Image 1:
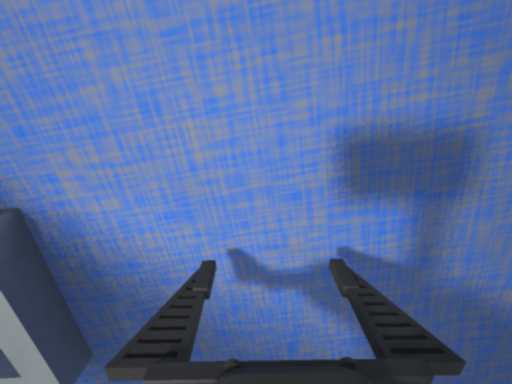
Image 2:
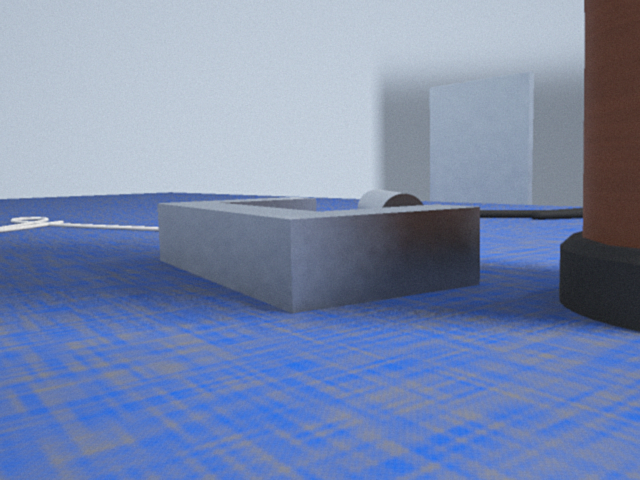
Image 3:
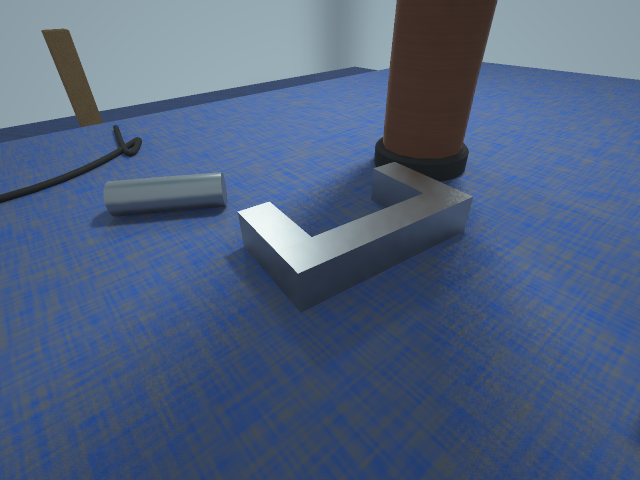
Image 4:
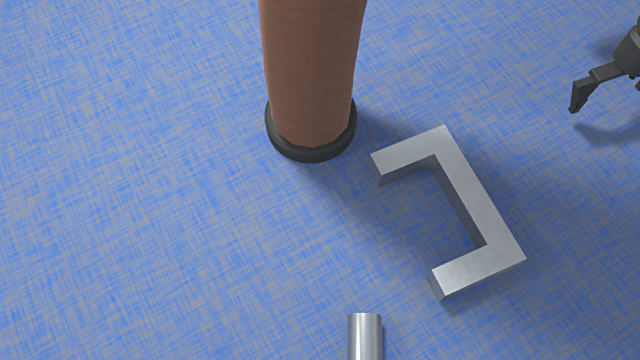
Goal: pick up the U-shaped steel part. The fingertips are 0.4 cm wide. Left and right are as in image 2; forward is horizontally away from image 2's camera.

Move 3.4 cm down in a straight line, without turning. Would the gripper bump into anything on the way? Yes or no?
Yes
